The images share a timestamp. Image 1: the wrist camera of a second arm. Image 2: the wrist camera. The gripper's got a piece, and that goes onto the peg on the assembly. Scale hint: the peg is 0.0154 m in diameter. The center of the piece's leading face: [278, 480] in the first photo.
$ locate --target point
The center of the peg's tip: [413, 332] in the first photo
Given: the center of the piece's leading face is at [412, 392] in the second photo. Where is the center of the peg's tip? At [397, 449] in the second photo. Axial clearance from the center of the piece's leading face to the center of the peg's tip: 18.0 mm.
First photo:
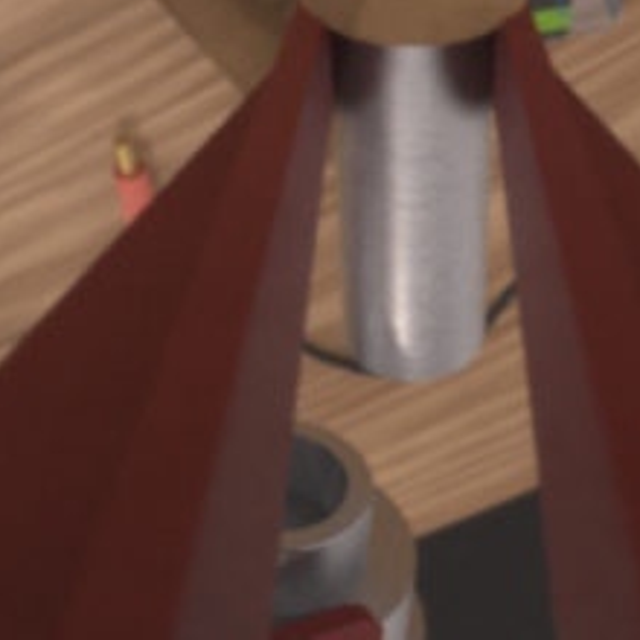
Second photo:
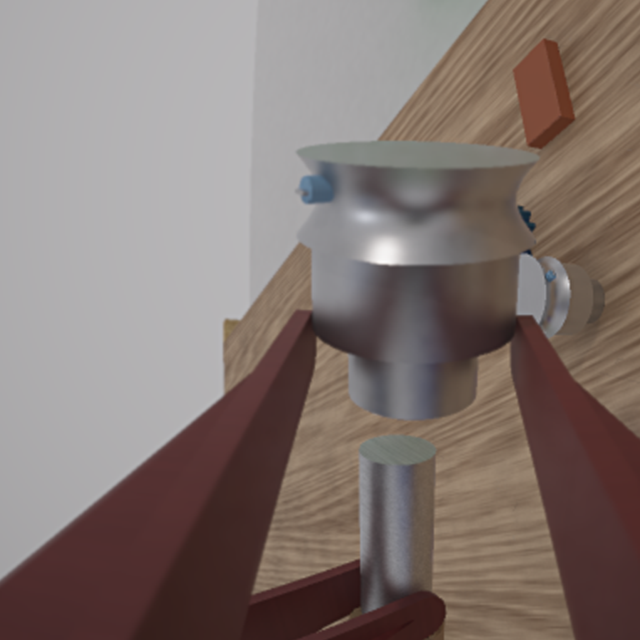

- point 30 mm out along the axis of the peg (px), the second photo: [399, 303]
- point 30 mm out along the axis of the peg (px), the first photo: [413, 502]
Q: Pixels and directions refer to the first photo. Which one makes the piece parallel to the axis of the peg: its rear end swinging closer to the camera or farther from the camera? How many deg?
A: 3° farther
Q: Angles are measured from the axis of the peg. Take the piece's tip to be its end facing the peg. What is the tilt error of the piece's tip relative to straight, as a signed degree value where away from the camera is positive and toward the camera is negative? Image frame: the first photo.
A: +3°
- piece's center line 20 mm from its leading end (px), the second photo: [414, 280]
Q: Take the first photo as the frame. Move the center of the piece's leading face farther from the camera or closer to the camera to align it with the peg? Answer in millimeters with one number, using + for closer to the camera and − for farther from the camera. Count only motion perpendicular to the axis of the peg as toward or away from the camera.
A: -5.6
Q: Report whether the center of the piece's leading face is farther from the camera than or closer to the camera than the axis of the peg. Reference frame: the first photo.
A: closer
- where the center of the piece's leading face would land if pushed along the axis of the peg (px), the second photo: [411, 485]
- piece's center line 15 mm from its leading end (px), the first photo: [275, 560]
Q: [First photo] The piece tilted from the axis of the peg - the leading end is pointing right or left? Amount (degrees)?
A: 5° right
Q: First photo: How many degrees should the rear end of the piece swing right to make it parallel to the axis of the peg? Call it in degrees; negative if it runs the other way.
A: 5
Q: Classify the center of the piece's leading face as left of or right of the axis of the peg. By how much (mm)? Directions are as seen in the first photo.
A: 15.7 mm left
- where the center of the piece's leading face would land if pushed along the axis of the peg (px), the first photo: [267, 372]
